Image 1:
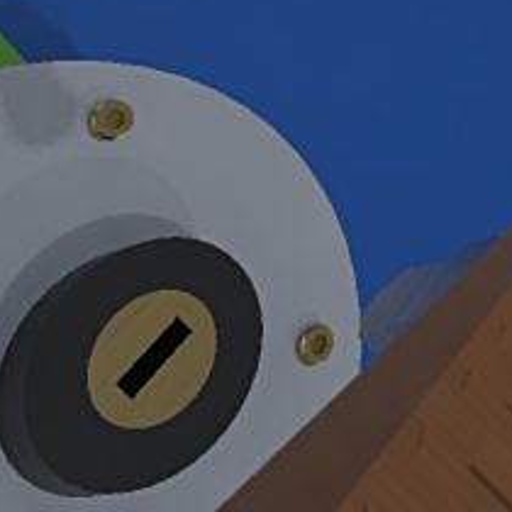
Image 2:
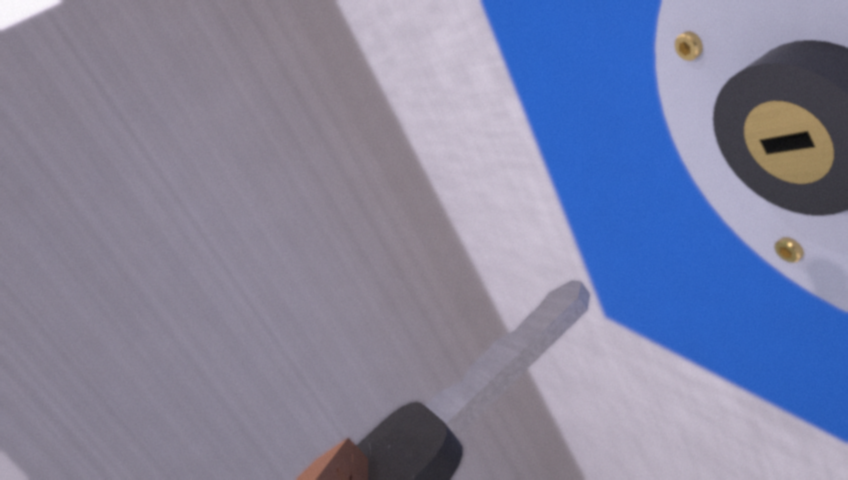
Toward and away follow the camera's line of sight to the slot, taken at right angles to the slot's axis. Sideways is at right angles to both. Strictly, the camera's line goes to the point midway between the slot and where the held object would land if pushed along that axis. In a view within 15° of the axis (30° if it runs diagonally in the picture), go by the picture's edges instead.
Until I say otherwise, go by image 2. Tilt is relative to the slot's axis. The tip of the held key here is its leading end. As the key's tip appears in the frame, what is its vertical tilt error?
Tip tilted up
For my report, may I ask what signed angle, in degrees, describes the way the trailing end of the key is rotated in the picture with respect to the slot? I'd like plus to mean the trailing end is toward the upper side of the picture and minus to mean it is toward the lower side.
-6.8°
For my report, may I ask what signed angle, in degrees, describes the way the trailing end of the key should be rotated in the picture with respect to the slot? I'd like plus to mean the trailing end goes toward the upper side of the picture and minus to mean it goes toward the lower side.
+6.8°
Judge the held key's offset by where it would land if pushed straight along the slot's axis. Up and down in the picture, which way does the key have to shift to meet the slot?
Down
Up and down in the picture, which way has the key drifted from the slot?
Up
